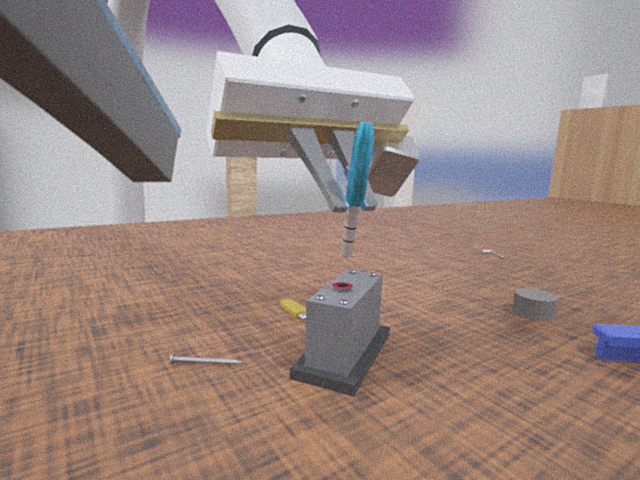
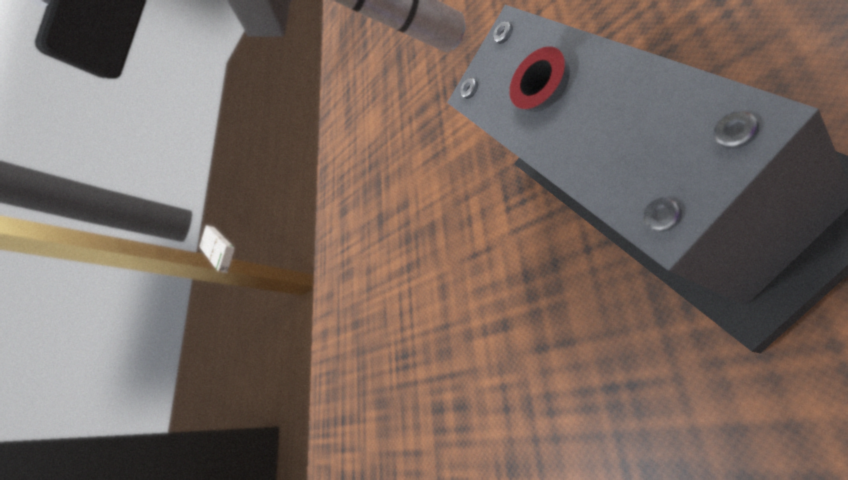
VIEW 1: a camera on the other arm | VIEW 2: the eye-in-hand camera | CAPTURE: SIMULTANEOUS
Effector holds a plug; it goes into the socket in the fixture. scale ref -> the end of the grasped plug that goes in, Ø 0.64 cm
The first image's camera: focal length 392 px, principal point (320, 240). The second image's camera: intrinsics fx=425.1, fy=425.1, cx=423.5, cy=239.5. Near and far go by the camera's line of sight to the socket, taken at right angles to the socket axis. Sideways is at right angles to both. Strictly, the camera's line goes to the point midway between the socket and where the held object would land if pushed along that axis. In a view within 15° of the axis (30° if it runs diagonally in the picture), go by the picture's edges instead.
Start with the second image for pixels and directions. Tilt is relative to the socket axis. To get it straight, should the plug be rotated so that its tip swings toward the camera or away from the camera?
Away from the camera

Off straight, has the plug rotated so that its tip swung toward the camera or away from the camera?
Toward the camera

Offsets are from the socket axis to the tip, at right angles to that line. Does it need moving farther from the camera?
No.

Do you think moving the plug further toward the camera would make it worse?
No

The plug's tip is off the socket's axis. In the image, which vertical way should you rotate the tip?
Down

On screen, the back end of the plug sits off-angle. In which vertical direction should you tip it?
Up

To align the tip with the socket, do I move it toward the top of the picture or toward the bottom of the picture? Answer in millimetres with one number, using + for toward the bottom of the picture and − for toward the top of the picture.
-2.1

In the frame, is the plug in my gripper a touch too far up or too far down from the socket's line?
down
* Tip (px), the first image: (346, 255)
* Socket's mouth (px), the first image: (342, 285)
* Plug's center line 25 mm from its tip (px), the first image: (352, 212)
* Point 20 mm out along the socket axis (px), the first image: (343, 251)
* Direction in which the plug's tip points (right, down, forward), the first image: [-0.11, 0.92, 0.38]
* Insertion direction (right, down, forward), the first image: [-0.03, 0.98, 0.21]
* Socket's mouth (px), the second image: (535, 78)
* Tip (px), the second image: (457, 35)
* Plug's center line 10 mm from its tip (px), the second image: (403, 8)
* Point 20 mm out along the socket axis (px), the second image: (461, 19)
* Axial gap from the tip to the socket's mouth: 18.1 mm
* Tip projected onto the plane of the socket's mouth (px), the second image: (524, 84)
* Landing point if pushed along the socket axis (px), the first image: (344, 286)

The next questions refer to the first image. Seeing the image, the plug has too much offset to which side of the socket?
The right

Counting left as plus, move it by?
1.3 mm
